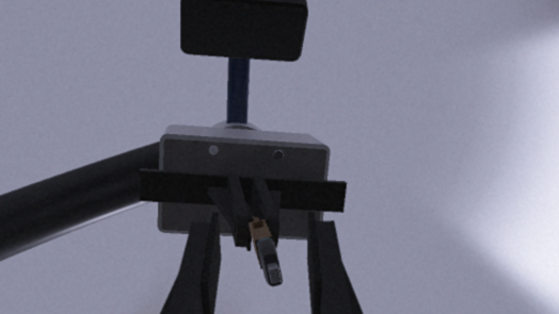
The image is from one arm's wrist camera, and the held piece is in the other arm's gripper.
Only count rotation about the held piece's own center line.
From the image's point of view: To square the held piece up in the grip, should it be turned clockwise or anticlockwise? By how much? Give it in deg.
16° clockwise
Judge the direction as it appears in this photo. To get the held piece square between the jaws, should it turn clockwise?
yes
